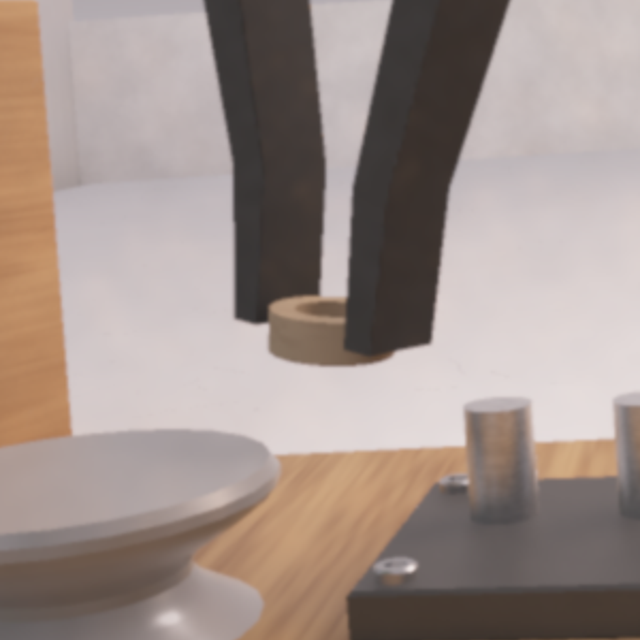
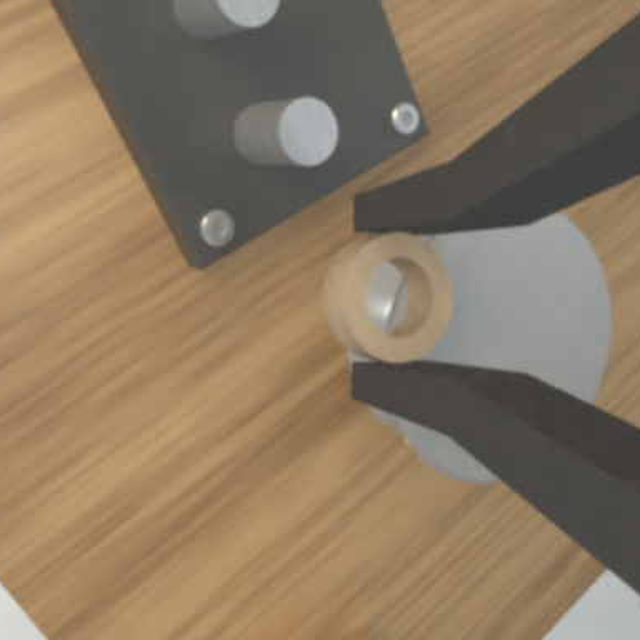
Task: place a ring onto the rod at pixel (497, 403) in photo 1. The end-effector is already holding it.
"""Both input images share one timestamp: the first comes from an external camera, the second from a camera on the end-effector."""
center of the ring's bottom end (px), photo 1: (331, 351)
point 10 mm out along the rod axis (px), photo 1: (492, 338)
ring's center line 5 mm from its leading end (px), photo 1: (333, 320)
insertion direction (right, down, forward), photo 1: [0.07, 1.00, 0.04]
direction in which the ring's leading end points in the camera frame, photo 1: [-0.06, 0.99, 0.09]
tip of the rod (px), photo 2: (308, 131)
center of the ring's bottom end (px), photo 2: (376, 297)
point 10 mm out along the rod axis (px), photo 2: (341, 129)
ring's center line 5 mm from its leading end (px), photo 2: (393, 297)
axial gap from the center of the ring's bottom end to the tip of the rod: 8.3 mm
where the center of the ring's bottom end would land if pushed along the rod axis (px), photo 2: (349, 290)
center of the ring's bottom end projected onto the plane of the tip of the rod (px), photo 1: (335, 404)
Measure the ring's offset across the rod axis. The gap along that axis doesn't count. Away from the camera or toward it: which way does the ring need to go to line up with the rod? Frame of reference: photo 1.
toward
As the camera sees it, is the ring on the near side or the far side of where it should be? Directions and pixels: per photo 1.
the far side
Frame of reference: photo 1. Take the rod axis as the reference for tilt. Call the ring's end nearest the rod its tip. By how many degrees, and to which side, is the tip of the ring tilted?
7° to the left
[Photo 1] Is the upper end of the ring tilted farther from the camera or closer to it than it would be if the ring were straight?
closer
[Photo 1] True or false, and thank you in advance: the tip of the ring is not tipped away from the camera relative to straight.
False
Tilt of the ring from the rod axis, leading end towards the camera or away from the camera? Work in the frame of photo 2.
away
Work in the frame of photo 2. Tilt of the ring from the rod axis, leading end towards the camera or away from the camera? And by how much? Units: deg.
away, 3°
